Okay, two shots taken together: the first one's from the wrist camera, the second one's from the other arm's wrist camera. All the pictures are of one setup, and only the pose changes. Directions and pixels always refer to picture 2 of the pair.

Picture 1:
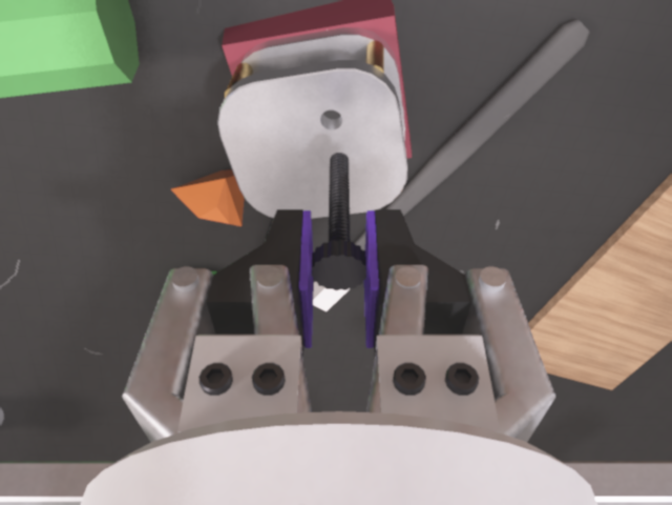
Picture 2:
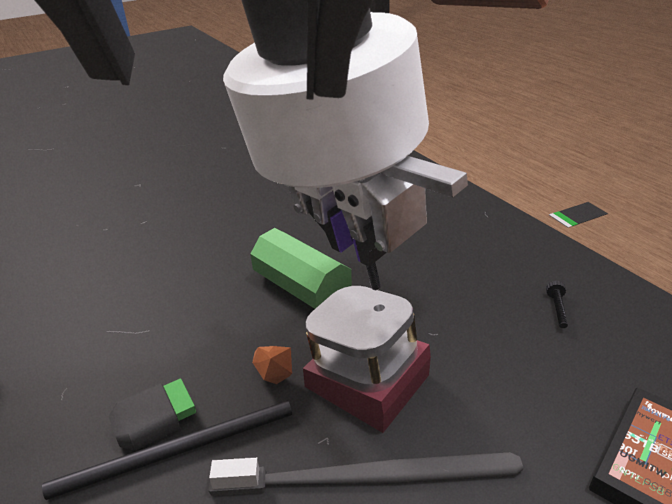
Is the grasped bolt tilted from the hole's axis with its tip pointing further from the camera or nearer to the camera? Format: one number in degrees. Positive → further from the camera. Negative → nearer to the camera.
7
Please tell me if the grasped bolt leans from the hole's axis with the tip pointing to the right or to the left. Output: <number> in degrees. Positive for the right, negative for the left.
3
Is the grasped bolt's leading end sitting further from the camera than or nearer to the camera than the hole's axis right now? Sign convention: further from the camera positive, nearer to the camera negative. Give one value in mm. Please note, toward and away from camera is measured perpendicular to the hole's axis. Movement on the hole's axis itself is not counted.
-3.7
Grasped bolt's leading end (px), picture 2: (376, 287)
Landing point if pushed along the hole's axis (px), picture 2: (380, 312)

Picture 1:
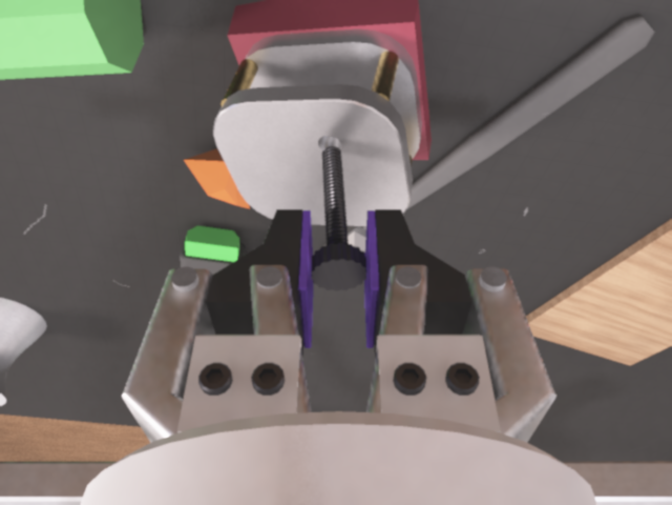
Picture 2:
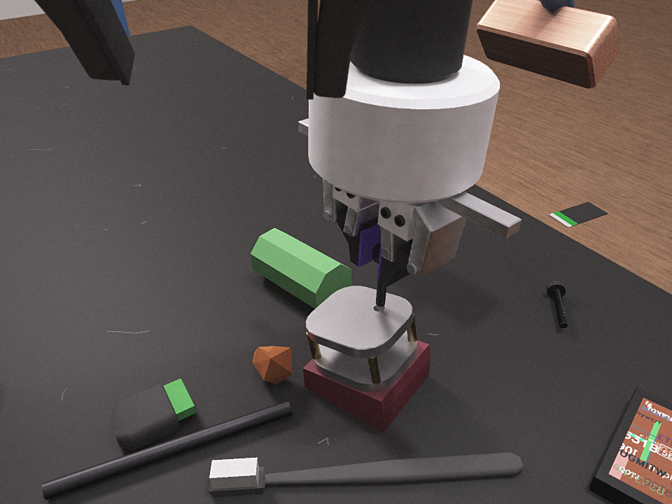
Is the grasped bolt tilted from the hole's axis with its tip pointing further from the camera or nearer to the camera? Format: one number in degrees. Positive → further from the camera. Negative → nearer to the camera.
11
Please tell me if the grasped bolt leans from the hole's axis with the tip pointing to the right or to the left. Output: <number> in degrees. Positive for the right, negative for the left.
-10
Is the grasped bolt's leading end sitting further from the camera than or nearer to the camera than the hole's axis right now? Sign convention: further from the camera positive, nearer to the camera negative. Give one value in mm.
-0.7
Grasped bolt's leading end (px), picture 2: (380, 303)
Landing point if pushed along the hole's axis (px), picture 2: (381, 308)

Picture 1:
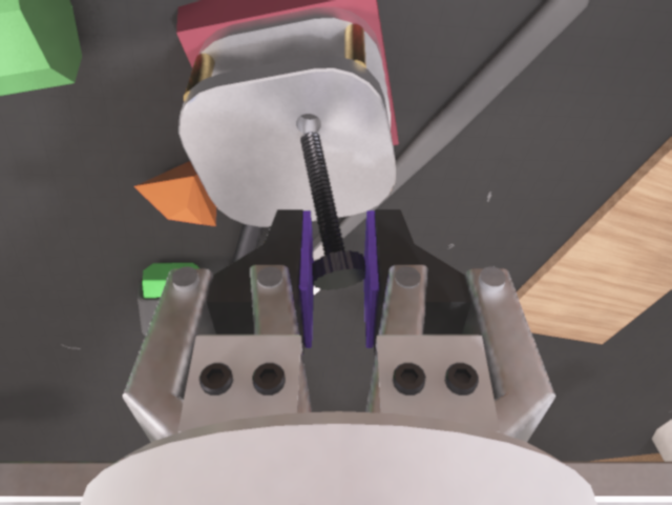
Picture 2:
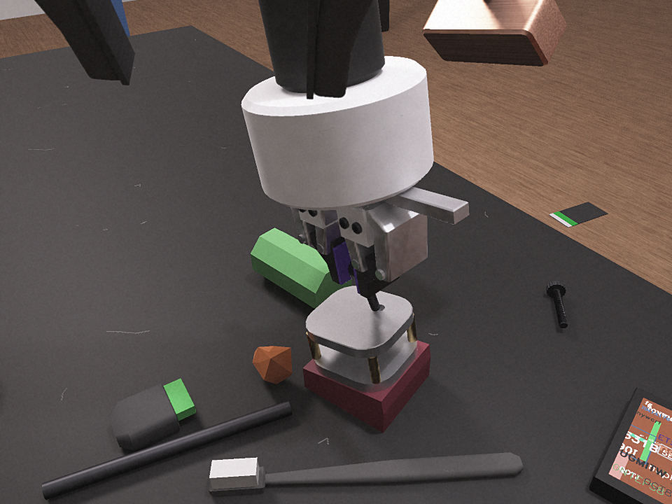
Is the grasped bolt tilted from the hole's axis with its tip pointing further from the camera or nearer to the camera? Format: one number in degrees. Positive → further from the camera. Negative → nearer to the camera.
20
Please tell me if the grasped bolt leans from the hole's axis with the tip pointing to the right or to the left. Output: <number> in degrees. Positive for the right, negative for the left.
7
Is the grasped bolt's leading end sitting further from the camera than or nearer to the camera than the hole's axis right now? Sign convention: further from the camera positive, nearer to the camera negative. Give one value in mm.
-1.8
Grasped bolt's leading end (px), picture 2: (375, 307)
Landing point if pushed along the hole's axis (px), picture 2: (376, 310)

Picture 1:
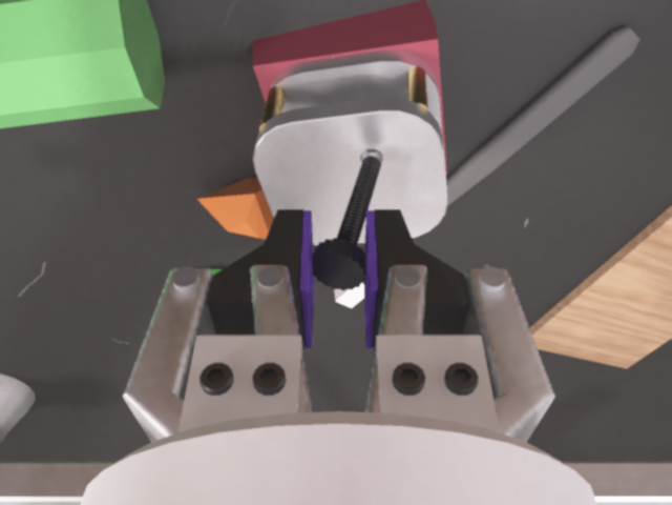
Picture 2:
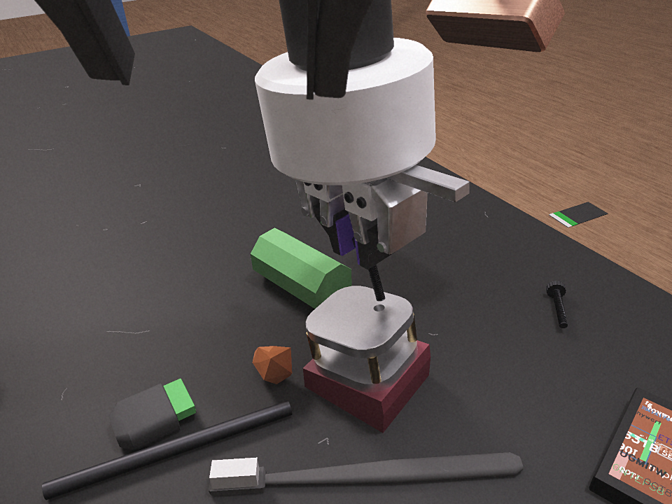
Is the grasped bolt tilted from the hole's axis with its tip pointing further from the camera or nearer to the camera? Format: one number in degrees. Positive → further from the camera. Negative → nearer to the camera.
-8
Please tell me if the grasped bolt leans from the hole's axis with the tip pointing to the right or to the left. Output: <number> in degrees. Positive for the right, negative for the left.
6
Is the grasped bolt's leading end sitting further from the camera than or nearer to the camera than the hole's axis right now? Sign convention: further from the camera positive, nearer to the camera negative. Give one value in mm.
1.2
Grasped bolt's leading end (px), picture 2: (381, 299)
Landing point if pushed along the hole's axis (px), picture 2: (382, 306)

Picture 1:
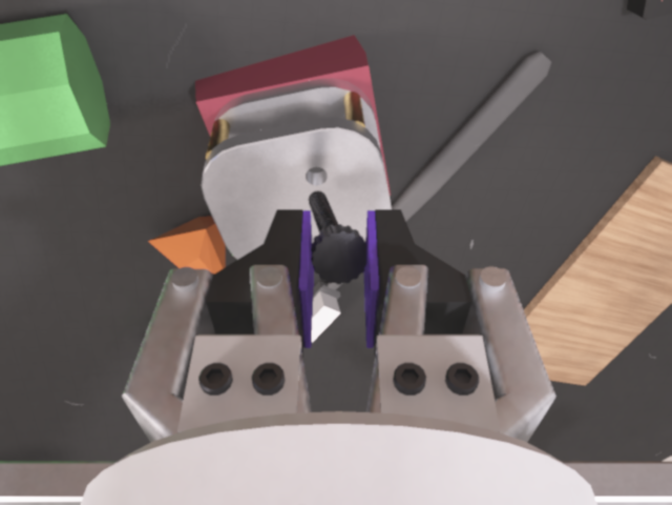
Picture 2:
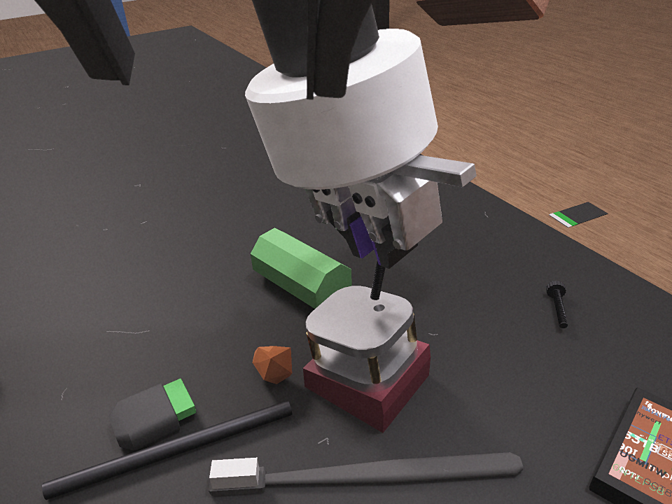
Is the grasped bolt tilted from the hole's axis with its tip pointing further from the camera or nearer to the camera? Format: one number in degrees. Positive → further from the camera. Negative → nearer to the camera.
-6
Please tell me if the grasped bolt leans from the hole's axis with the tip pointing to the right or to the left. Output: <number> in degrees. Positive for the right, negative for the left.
-18
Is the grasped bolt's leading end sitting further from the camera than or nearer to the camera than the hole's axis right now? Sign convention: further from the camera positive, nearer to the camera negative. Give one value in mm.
-1.3
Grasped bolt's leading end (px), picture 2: (374, 298)
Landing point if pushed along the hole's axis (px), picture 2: (376, 309)

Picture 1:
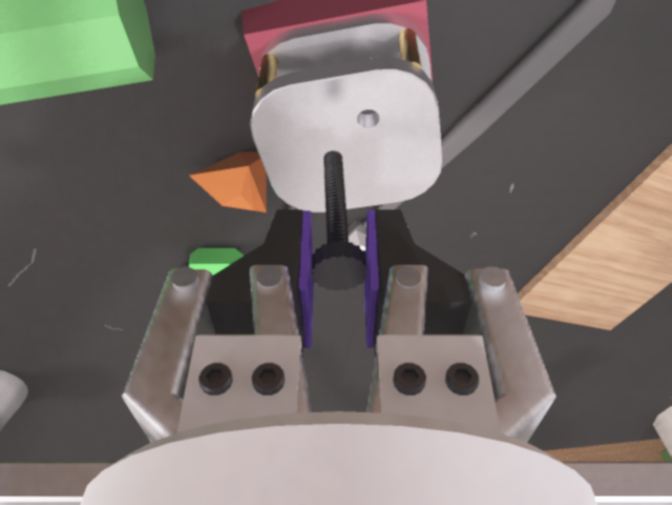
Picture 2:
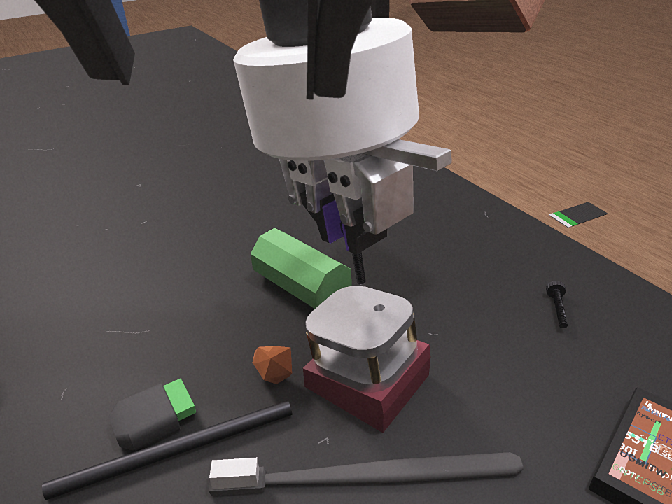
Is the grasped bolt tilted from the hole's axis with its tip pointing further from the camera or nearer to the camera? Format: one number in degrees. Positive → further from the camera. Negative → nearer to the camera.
3
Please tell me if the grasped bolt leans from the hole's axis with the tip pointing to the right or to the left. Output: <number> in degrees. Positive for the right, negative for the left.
-1
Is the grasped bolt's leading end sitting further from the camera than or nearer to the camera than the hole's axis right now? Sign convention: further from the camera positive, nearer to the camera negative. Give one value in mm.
6.2
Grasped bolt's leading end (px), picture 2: (361, 282)
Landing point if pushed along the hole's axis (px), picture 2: (365, 303)
